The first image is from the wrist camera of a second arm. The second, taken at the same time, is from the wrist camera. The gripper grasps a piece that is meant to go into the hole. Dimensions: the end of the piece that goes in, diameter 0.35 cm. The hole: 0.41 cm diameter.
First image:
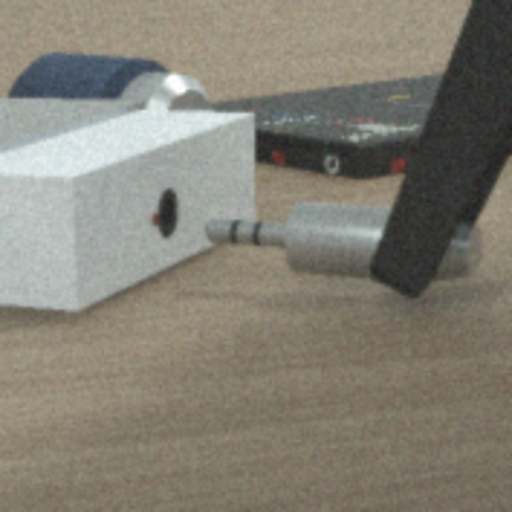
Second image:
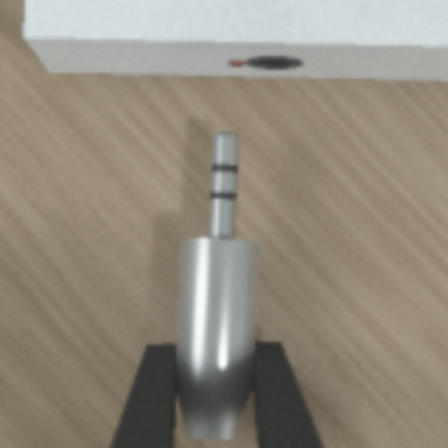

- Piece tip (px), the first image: [208, 230]
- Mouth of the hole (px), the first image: [167, 213]
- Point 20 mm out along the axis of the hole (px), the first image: [293, 220]
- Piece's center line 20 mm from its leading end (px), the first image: [338, 240]
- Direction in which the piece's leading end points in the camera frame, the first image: [-0.85, -0.08, 0.53]
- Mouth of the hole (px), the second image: [274, 62]
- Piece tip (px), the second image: [226, 133]
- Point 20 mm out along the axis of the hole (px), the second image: [269, 218]
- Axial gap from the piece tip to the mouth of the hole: 9 mm
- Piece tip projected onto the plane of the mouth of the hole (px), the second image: [229, 63]
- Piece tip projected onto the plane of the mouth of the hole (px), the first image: [151, 226]
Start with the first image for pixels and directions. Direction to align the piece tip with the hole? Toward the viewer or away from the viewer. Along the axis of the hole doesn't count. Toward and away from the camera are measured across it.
Away
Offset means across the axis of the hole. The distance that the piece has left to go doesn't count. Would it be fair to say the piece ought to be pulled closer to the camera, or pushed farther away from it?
pushed
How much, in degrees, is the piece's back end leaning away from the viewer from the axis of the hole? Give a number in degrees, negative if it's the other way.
-1.1
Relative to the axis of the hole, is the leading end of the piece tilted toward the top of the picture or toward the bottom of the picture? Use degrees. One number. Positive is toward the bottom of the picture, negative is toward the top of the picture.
-0.9
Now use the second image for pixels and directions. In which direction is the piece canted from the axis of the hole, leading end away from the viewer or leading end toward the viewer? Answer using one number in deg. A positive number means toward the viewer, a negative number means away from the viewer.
0.7
